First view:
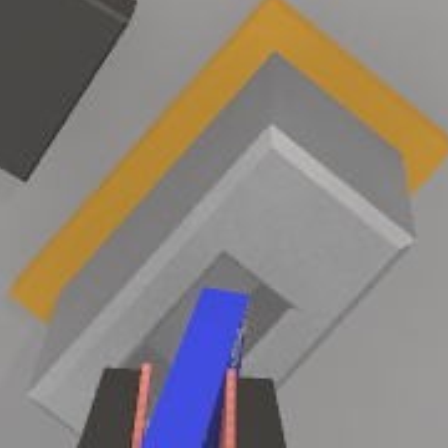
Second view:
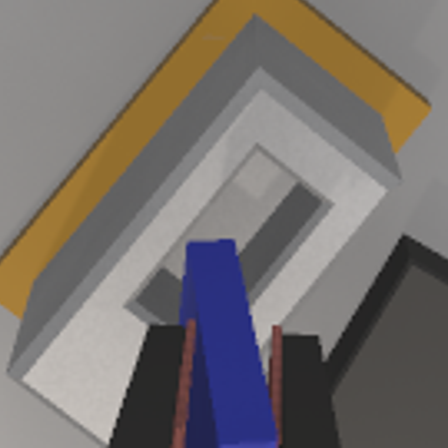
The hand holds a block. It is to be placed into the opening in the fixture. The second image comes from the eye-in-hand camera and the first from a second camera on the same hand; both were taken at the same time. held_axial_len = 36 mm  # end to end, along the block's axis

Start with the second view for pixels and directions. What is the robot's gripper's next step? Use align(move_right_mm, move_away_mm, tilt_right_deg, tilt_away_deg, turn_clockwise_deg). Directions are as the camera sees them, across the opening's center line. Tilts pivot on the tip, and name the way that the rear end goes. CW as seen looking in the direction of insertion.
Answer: align(3.4, -3.8, -7, -5, 34)
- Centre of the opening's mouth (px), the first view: (196, 352)
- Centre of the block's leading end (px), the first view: (218, 364)
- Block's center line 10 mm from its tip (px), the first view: (202, 410)
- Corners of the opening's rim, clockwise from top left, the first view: (224, 260), (290, 312), (169, 443), (104, 392)
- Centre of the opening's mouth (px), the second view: (229, 254)
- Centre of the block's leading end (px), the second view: (202, 312)
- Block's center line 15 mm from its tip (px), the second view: (215, 392)
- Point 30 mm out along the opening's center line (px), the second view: (230, 387)
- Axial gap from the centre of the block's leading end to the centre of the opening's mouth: 7.5 mm
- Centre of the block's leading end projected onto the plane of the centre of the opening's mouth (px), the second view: (203, 282)
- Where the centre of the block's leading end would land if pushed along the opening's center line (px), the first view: (221, 328)
